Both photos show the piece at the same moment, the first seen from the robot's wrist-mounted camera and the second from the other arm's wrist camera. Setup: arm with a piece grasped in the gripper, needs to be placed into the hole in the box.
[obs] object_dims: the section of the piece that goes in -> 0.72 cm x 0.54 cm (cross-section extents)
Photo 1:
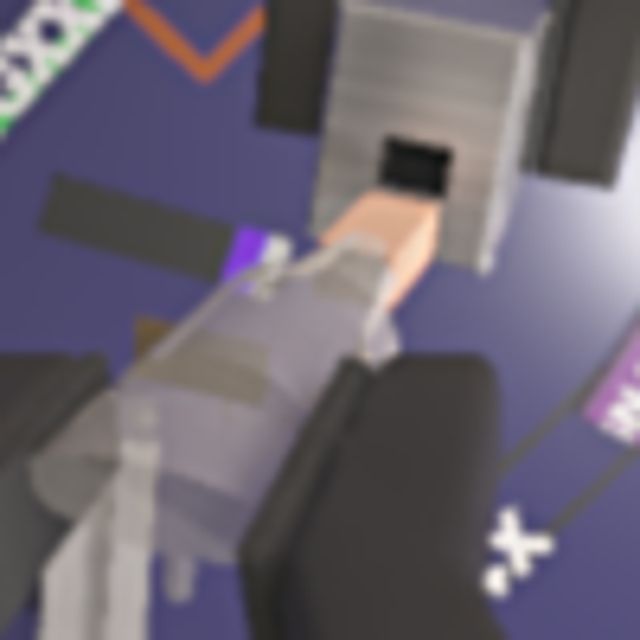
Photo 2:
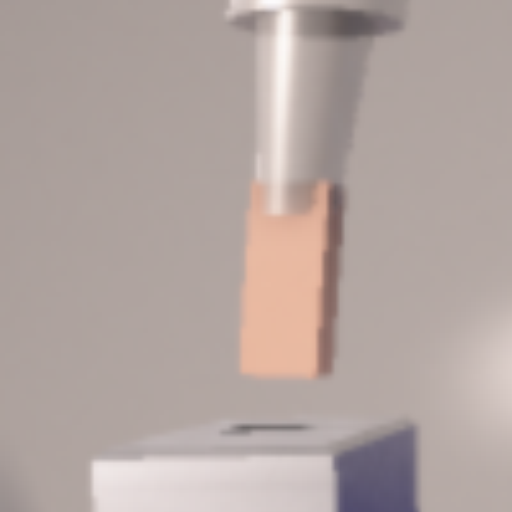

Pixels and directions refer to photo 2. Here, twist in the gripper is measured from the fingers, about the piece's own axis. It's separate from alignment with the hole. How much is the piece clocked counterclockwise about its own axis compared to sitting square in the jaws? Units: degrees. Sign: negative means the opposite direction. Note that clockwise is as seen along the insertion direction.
-12
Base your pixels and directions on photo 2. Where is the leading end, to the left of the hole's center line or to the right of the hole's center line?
Right
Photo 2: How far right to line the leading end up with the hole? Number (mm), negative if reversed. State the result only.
-1.7
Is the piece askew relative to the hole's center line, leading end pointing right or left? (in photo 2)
Left
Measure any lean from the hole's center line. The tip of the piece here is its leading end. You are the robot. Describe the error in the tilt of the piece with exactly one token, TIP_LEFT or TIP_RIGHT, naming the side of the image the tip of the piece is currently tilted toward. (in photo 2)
TIP_LEFT
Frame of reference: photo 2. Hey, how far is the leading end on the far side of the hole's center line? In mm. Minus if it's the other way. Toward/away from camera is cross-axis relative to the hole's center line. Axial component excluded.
4.8
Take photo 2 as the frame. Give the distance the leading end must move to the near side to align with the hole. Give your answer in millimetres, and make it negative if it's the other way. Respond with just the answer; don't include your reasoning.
4.8
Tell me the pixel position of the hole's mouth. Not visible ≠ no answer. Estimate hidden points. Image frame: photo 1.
[415, 166]
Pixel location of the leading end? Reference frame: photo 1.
[400, 224]
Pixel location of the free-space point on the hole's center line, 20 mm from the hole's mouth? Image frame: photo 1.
[377, 223]
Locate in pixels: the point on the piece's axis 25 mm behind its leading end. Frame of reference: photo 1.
[328, 304]
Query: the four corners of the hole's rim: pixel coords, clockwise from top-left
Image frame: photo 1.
[383, 132], [456, 147], [446, 200], [375, 186]
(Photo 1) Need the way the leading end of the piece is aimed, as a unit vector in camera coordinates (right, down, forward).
[0.07, -0.38, 0.92]
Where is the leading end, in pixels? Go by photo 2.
[286, 374]
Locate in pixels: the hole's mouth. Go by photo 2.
[269, 427]
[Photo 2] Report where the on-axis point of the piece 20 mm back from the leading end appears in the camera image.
[302, 155]
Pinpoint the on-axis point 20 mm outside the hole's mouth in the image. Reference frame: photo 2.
[267, 198]
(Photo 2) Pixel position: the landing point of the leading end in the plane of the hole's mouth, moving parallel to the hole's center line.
[288, 422]
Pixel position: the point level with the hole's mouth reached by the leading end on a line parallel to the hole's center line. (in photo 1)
[408, 211]
